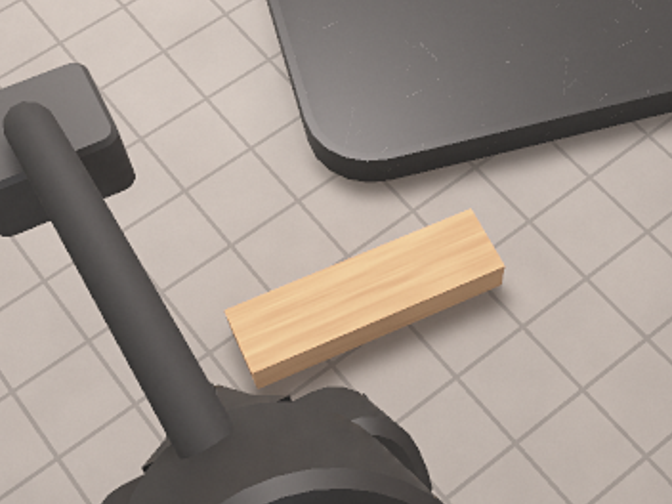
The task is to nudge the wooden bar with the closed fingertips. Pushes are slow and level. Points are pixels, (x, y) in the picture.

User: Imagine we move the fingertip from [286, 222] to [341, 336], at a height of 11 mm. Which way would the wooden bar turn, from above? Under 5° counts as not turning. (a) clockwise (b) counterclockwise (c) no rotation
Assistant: b
